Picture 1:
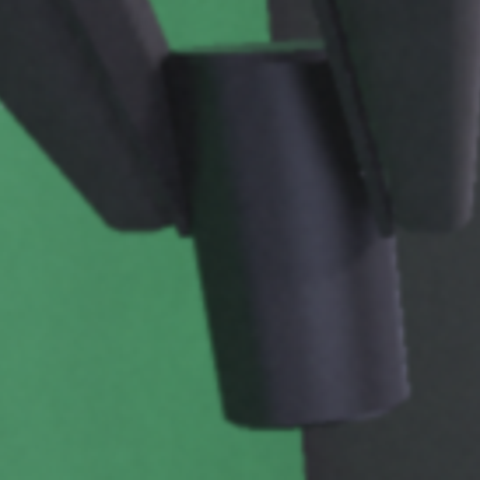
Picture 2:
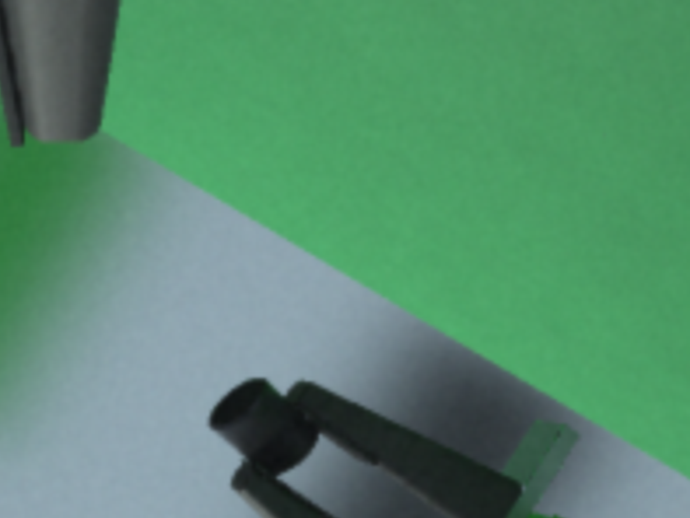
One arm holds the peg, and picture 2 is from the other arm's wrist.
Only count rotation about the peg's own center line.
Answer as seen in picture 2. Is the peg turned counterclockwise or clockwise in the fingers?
clockwise

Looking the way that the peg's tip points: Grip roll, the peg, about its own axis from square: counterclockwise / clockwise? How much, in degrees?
counterclockwise, 22°

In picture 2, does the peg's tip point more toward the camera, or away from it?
toward

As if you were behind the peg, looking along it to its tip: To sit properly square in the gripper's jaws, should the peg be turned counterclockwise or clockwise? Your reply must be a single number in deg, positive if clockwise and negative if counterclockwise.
22
